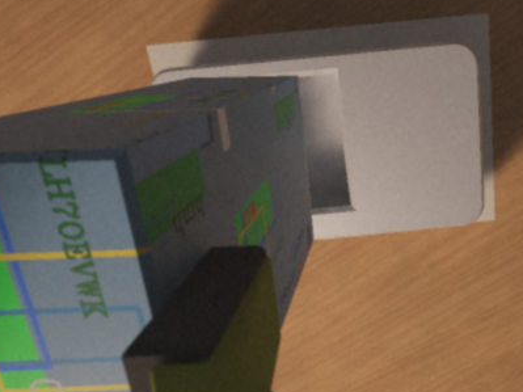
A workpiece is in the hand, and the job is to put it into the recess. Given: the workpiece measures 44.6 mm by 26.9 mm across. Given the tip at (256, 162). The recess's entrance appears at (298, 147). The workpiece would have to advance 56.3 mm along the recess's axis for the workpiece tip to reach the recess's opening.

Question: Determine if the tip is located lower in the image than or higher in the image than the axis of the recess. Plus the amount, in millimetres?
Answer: higher, 7 mm
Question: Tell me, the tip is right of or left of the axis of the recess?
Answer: left
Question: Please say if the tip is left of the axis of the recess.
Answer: yes
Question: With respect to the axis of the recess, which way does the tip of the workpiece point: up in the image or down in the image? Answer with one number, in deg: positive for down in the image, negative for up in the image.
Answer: -1
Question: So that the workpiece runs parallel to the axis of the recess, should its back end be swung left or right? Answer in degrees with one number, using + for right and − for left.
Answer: 0
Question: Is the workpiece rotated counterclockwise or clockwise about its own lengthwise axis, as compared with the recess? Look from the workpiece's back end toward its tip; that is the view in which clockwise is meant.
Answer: clockwise
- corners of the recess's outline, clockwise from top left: (241, 82), (332, 74), (351, 206), (268, 214)
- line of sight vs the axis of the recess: 15°
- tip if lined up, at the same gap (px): (263, 187)
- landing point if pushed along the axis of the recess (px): (294, 129)
